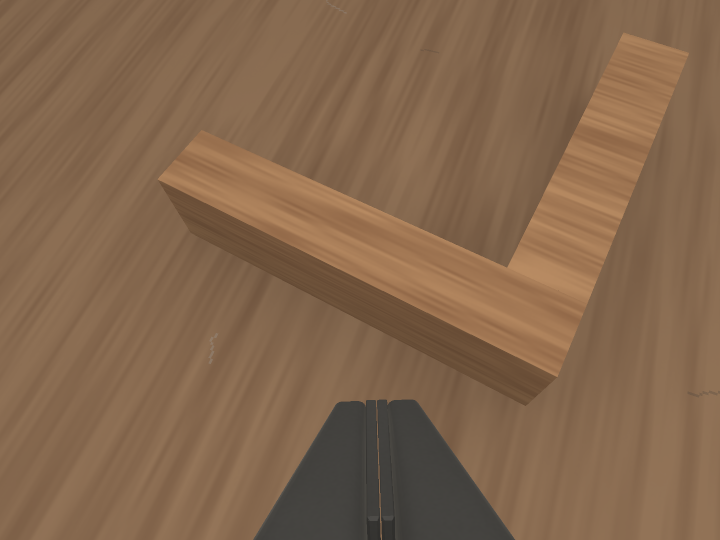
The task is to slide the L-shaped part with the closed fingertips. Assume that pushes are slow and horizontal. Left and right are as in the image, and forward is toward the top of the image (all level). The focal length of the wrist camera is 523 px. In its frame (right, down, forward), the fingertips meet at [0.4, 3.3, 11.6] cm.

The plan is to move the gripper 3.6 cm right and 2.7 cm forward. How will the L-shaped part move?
It slides, and turns counterclockwise by about 15° (seen from above).

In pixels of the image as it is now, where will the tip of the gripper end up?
[524, 304]

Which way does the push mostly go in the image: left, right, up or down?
right

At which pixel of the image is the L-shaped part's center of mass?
[466, 224]

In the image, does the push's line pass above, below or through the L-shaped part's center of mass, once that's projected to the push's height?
Below it

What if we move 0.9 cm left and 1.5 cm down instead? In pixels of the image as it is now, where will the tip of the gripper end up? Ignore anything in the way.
[342, 432]

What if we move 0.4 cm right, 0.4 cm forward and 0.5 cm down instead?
[394, 406]

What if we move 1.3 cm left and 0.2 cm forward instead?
[317, 412]

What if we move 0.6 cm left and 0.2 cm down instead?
[349, 422]
